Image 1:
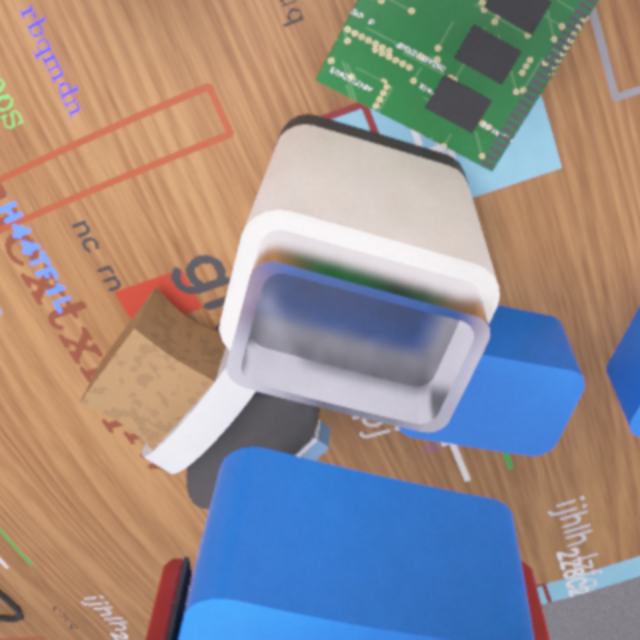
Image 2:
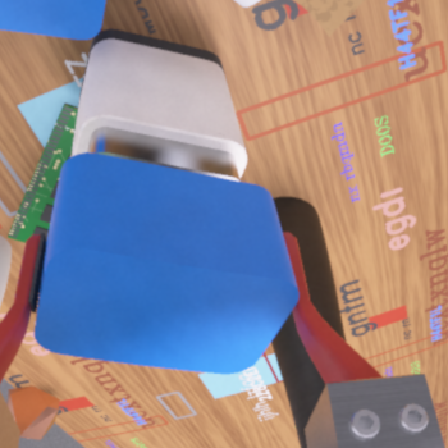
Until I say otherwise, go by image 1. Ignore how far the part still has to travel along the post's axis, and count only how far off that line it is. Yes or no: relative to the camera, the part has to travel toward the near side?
Yes
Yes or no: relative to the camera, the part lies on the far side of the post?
Yes
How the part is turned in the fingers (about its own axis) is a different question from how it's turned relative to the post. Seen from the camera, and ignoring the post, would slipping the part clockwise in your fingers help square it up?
No
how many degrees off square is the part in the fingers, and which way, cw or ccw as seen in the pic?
16° cw
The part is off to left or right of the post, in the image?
Right
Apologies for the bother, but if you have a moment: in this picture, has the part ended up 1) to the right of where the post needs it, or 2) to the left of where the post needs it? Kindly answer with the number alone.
1
